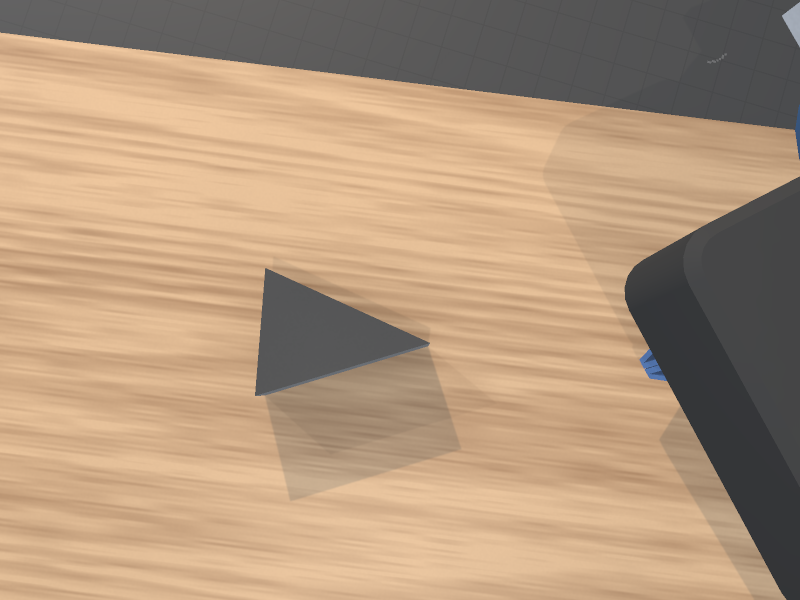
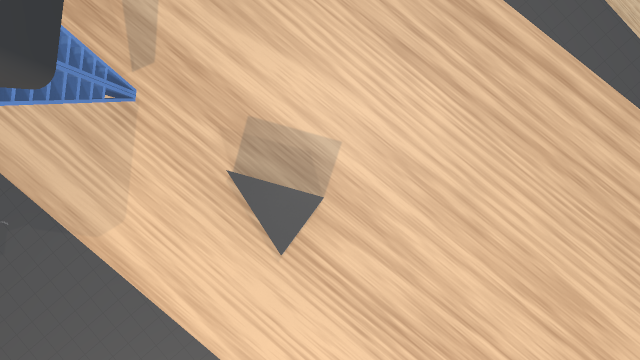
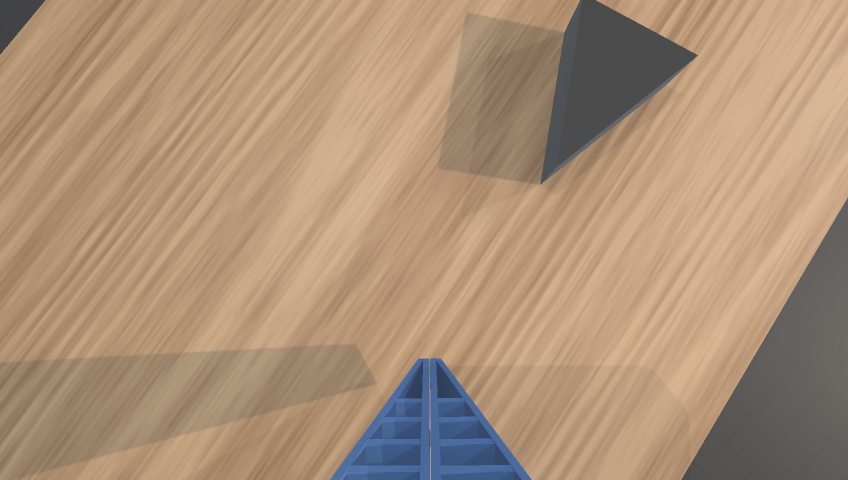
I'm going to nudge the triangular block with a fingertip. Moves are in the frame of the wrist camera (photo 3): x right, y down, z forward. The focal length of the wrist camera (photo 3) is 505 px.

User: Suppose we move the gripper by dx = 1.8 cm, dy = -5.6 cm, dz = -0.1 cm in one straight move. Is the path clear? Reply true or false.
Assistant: true
